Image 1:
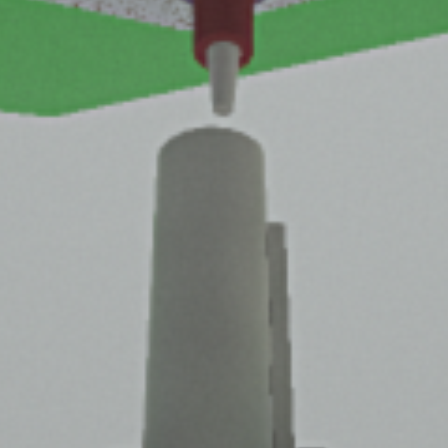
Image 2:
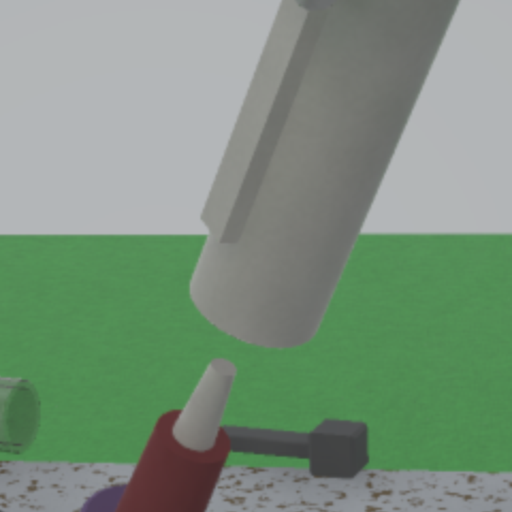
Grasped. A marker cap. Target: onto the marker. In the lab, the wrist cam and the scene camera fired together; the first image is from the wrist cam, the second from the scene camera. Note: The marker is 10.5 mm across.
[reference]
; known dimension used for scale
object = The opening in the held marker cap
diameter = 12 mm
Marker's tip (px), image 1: (223, 109)
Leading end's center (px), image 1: (211, 158)
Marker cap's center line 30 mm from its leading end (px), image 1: (208, 362)
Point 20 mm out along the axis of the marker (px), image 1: (222, 228)
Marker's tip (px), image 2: (223, 366)
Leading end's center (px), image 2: (253, 307)
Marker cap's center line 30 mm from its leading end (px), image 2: (343, 85)
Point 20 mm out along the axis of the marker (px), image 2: (282, 230)
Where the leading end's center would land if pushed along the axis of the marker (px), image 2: (230, 360)
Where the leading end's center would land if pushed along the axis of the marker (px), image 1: (211, 113)

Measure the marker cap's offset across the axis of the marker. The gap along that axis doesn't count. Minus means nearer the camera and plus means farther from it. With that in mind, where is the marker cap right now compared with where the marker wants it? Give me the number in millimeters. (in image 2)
+2 mm

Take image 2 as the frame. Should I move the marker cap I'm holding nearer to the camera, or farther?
I should move it nearer.

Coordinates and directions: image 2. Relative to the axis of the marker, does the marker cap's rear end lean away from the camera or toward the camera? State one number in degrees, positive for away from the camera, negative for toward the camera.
1

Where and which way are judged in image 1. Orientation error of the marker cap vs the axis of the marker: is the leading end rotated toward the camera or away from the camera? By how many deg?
Toward, 1°

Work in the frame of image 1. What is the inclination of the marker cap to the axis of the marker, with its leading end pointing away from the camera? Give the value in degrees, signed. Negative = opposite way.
-1
